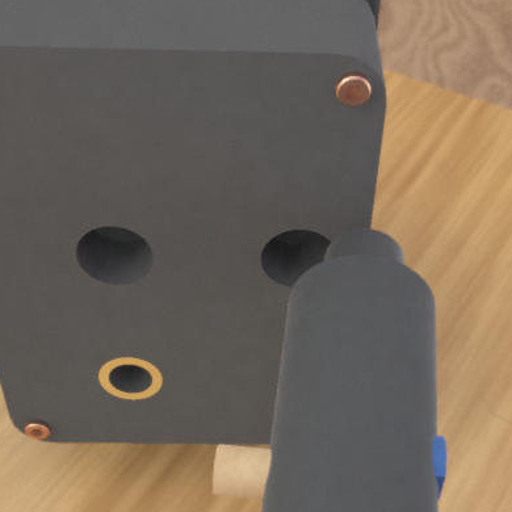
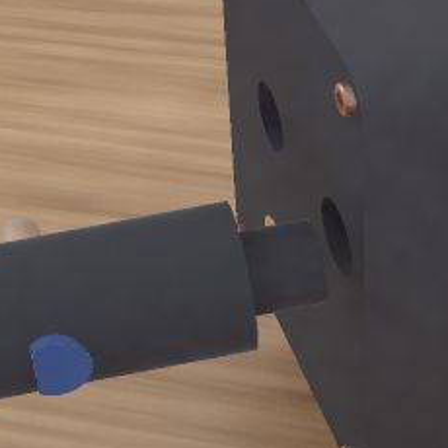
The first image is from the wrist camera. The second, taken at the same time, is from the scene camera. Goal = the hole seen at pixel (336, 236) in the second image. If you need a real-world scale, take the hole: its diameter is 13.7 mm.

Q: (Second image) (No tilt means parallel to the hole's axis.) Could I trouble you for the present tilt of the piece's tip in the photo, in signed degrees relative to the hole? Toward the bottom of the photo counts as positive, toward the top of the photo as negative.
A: +4°
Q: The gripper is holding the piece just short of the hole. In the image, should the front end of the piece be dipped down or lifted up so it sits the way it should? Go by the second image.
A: up
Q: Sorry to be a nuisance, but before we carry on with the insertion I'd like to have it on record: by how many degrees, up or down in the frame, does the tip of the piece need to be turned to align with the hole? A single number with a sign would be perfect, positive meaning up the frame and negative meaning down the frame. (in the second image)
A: +4°
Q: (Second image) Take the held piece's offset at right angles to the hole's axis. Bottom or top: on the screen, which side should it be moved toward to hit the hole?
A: top
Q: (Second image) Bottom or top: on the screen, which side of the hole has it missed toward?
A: bottom
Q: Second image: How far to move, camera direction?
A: 12.4 mm away from the camera.
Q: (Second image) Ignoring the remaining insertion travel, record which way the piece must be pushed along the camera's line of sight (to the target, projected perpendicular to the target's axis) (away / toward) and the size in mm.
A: Away, 12.4 mm
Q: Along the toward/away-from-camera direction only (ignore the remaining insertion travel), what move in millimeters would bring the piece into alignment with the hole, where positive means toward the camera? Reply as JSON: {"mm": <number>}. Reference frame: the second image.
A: {"mm": -12.4}
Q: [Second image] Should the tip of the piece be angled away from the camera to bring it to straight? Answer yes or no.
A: yes
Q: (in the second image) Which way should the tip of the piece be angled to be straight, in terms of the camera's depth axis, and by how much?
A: Away from the camera, 5°
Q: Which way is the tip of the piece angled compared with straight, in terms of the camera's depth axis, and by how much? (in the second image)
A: Toward the camera, 5°
